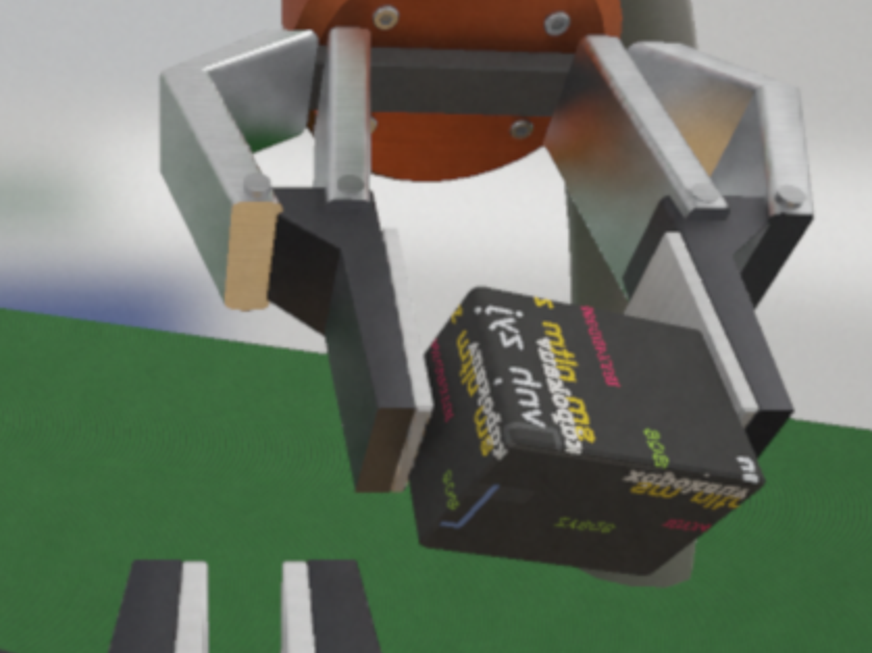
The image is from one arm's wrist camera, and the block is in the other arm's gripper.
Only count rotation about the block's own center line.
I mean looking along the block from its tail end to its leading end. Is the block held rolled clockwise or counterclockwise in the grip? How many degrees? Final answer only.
14° counterclockwise
